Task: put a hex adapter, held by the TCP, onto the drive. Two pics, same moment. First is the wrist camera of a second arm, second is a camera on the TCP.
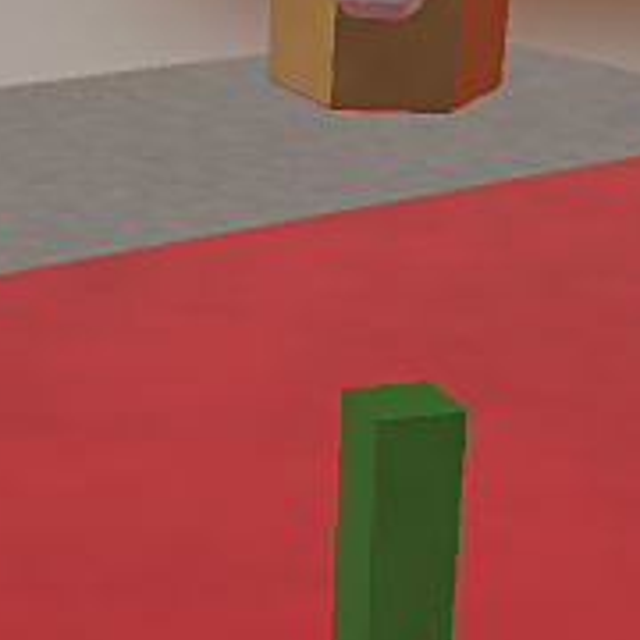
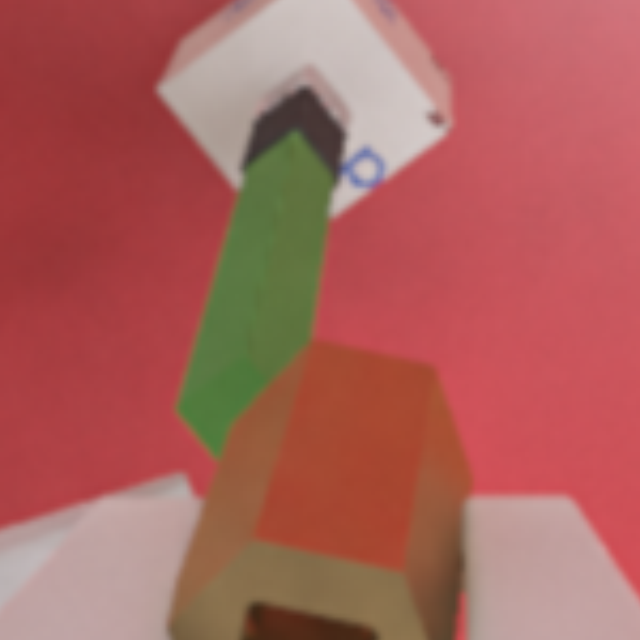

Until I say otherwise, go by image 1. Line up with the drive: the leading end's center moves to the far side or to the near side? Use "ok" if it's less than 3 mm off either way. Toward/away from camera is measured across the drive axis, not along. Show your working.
Image 1: leading end at (384, 85), drive at (403, 399)
Image 2: leading end at (353, 448), drive at (237, 416)
Let g be the gap along the axis, d the offset away from image 1's camera, and s the offset to the right in image 1
s ≈ -2.3 mm
In image 1 it looks 20.0 mm out along the axis: 0.95 g + 0.32 d = 20.0
In image 2 it looks 7.3 mm across the axis (right is positive): 0.9 d + 0.43 s = 7.3
Solving: g = 18.0 mm, d = 9.2 mm
So: near side
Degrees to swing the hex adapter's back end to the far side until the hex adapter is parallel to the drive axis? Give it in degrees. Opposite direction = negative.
+4
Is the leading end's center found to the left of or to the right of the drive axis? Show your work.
Leading end at (384, 85), drive at (403, 399)
Gap along the axis ≈ 18.0 mm
Pushed straight on, it lands at (371, 353)
Its miss has a component of 35.0 px left
Scale that way ≈ 15.27 px/mm
Offset = 35.0 / 15.27 = 2.3 mm
So: left
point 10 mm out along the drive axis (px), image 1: (412, 246)
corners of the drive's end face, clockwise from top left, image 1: (338, 388), (428, 380), (470, 411), (377, 420)
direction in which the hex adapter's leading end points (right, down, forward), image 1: [-0.04, 0.88, 0.46]
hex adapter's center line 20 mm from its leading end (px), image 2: (321, 589)
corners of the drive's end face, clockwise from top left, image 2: (172, 407), (245, 354), (302, 424), (229, 477)
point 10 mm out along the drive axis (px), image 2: (226, 468)
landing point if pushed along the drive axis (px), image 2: (361, 355)
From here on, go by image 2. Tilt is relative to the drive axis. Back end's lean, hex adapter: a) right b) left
b
